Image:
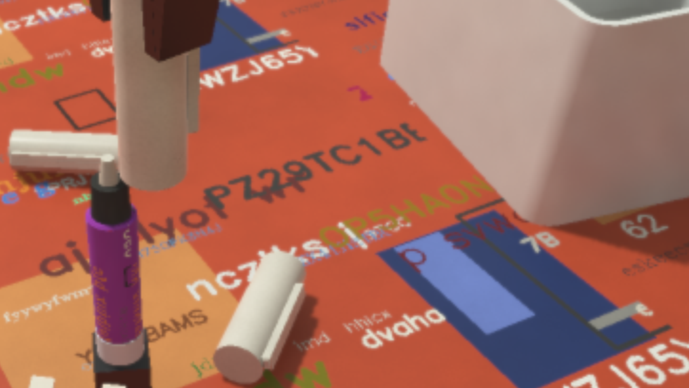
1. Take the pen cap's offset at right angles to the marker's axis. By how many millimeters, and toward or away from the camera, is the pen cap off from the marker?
6.6 mm toward the camera.
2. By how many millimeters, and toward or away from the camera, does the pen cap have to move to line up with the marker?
6.6 mm away from the camera.
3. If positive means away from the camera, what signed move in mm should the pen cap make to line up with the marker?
+6.6 mm
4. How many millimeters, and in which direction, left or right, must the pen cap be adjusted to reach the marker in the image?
10.1 mm, left
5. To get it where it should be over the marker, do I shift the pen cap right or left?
left
